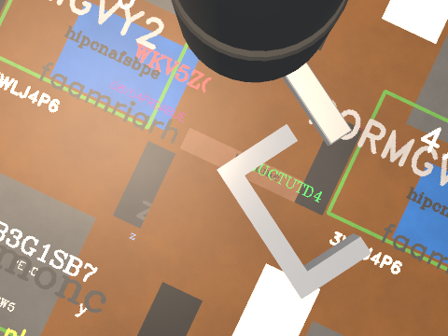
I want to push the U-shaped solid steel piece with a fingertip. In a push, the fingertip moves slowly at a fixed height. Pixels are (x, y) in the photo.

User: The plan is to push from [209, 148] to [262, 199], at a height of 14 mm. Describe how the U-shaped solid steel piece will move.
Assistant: It slides along with almost no turn.
